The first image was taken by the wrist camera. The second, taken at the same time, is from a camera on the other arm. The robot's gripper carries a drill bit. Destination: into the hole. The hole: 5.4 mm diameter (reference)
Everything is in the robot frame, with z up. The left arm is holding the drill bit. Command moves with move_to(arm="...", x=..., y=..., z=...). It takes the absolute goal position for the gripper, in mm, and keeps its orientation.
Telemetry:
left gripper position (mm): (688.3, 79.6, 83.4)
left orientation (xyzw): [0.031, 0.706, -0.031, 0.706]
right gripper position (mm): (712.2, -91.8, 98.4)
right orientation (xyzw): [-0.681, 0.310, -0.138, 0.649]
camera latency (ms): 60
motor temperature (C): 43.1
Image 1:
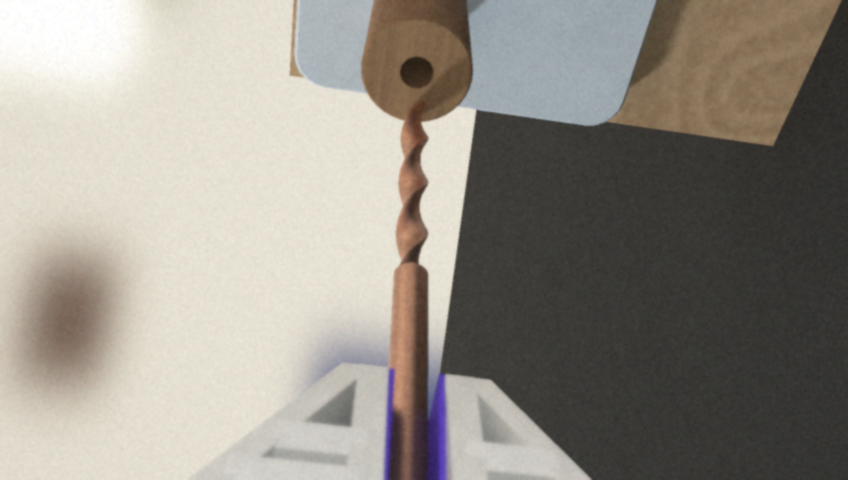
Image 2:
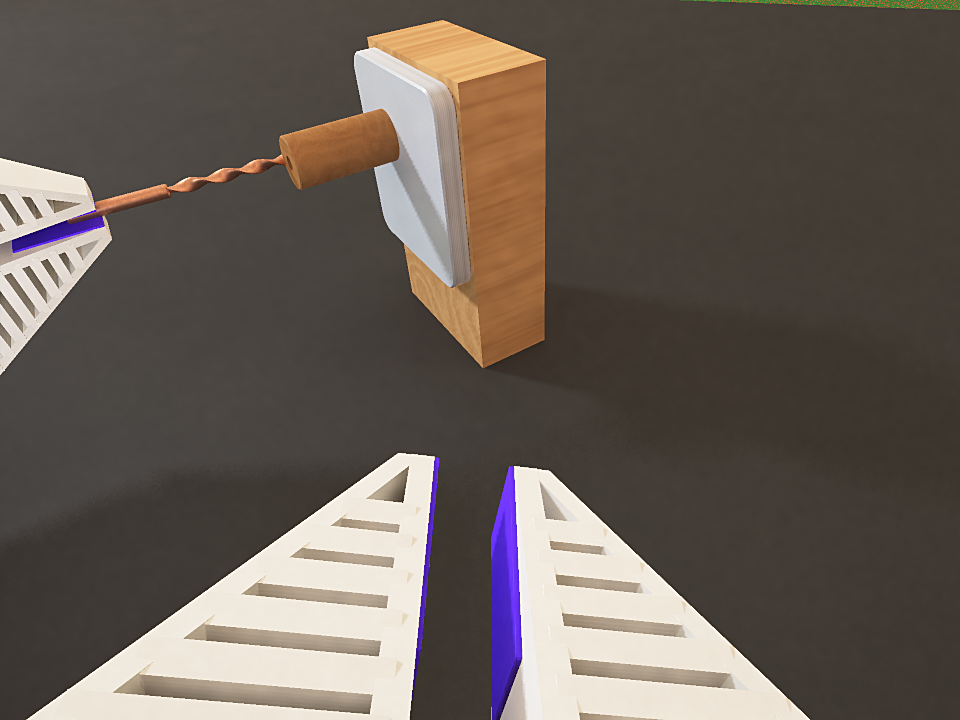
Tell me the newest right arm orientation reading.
[-0.681, 0.310, -0.138, 0.649]
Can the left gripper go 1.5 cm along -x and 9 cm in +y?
move_to(arm="left", x=673.3, y=169.6, z=83.4)
